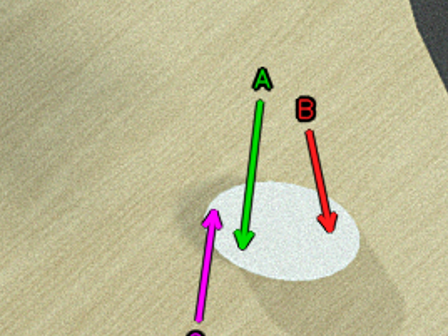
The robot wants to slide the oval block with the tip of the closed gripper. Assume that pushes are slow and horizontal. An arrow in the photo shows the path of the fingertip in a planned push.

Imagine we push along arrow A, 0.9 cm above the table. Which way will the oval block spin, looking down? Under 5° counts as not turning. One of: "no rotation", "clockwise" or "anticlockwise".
anticlockwise
